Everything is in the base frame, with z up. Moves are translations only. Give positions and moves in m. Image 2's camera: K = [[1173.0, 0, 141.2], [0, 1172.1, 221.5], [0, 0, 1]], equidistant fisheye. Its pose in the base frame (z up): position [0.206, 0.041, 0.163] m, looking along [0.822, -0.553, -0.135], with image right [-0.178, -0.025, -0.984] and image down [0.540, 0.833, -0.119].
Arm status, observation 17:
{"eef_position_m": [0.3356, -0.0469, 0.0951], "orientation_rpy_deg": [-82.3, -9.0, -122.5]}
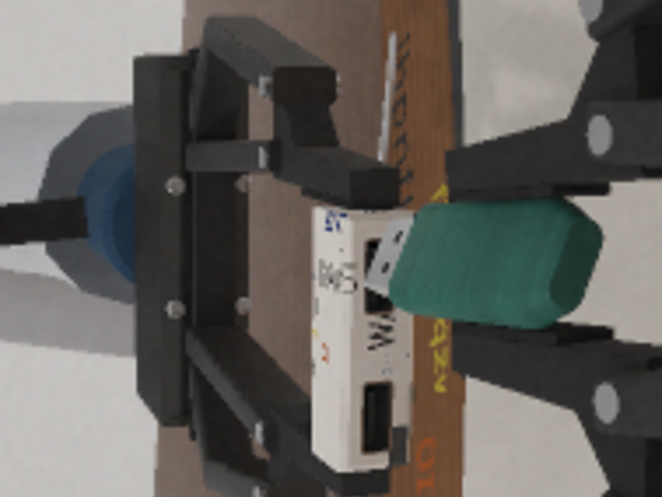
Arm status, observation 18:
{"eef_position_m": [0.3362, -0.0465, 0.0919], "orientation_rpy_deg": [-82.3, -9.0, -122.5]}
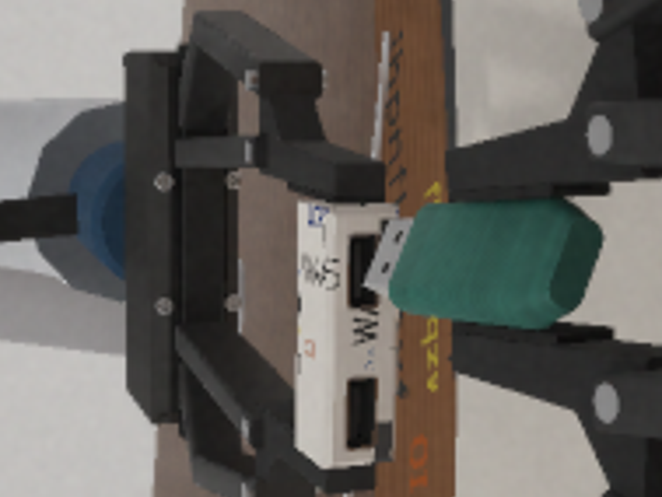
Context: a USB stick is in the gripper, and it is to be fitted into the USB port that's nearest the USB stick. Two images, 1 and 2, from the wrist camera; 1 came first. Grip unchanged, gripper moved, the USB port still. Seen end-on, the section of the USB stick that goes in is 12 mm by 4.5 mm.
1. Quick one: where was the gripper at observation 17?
[0.3356, -0.0469, 0.0951]
